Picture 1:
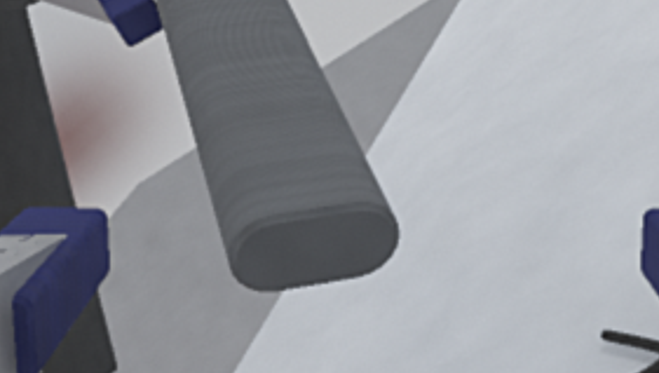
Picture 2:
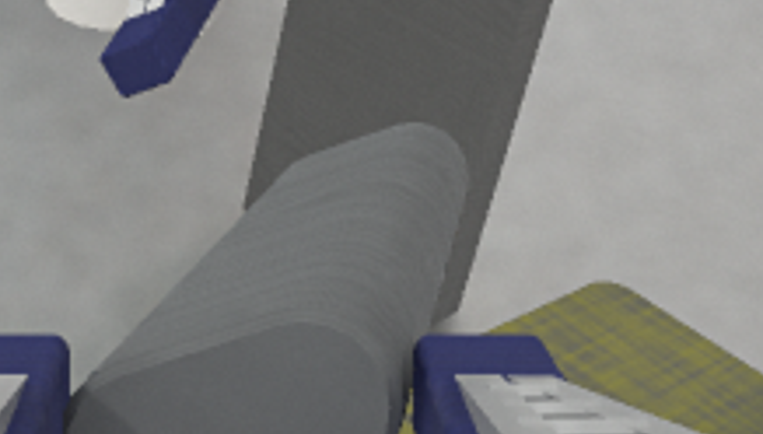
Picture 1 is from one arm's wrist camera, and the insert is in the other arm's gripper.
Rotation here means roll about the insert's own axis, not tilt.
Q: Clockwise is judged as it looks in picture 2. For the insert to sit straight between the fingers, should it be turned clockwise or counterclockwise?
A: clockwise

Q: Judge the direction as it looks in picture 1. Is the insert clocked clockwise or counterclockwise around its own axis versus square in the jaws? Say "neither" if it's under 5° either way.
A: clockwise

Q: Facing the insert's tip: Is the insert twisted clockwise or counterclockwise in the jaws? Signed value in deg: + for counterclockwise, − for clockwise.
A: -20

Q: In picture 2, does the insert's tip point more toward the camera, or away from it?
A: away
